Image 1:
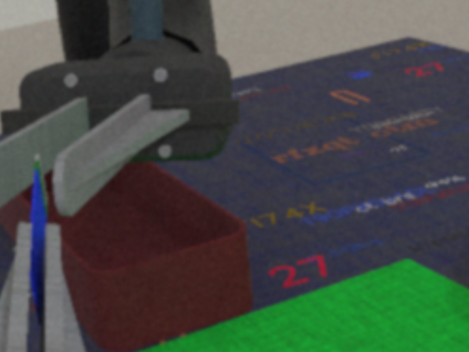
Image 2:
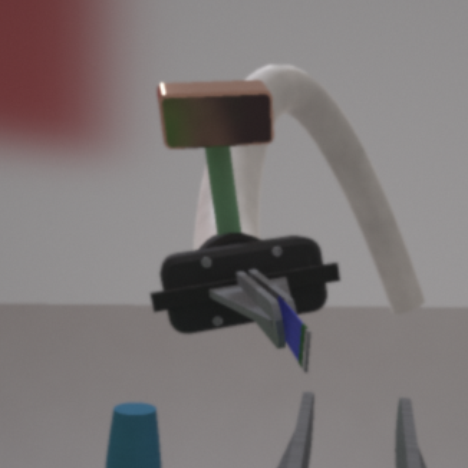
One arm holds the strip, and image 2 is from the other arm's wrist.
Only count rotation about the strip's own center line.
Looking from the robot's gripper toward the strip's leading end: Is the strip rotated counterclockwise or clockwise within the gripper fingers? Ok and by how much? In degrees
13° counterclockwise
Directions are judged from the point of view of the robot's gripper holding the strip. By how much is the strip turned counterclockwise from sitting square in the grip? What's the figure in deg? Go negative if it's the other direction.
13
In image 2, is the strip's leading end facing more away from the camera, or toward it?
toward
